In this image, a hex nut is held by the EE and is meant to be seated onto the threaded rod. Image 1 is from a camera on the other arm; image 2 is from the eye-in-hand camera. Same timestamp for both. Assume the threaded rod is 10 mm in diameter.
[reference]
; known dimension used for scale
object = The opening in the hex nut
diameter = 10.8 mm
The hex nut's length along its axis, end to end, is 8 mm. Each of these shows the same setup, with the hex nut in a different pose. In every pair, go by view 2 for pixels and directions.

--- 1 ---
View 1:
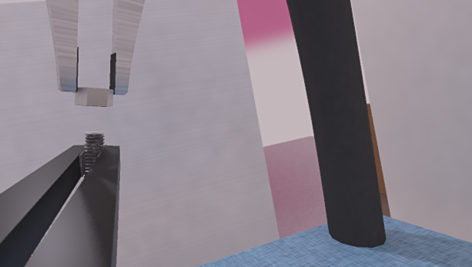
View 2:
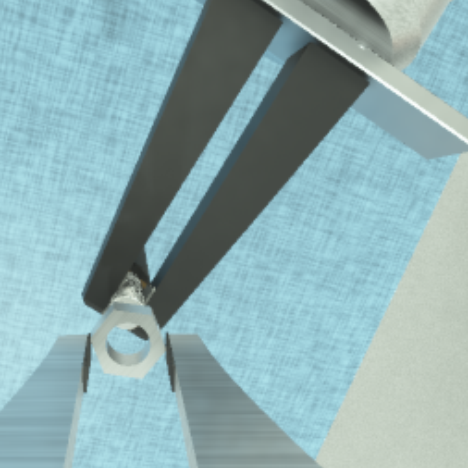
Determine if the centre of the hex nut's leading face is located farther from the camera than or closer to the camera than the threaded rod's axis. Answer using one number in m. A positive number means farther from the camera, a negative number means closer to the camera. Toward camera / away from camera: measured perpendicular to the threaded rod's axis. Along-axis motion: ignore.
0.0015
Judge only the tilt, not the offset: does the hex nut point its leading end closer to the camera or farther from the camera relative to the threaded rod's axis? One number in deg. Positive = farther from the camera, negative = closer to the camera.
3
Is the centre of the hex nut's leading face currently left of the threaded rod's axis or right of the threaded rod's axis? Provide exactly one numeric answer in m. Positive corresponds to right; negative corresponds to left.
0.0002
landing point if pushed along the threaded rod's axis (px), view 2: (127, 318)
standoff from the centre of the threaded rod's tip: 0.0127 m

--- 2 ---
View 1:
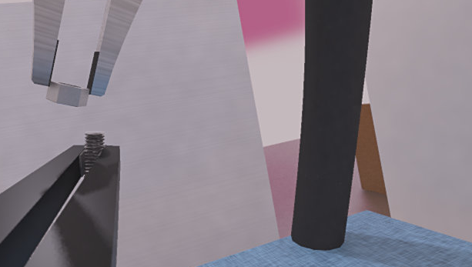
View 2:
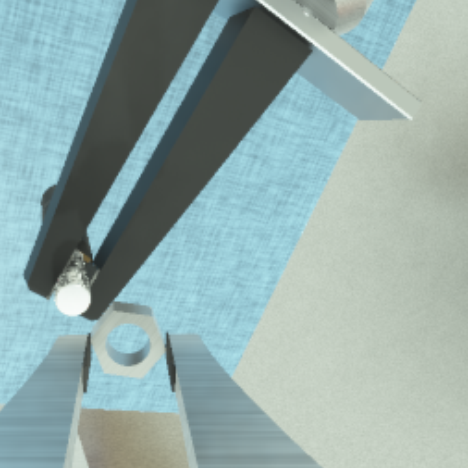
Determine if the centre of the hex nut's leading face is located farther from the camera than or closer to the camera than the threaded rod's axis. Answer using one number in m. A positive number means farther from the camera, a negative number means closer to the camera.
0.0054
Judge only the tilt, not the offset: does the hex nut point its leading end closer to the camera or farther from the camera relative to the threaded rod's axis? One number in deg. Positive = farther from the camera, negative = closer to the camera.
11
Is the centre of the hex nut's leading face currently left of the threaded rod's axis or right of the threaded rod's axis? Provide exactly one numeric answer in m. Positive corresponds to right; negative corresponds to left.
0.0123
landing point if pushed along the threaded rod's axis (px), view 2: (120, 308)
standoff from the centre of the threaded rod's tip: 0.0137 m

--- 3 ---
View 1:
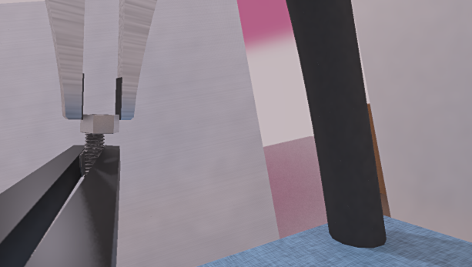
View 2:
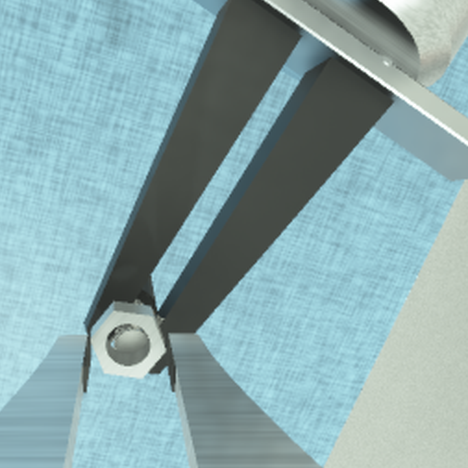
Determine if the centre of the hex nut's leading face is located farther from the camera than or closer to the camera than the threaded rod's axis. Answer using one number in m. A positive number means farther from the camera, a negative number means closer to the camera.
-0.0038
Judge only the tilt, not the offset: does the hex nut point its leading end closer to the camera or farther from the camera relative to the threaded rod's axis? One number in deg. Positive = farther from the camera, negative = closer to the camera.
0
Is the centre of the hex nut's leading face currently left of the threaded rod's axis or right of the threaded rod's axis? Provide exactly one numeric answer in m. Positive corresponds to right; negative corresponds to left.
-0.0012
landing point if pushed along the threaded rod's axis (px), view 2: (127, 333)
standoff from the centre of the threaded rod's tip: 0.0002 m
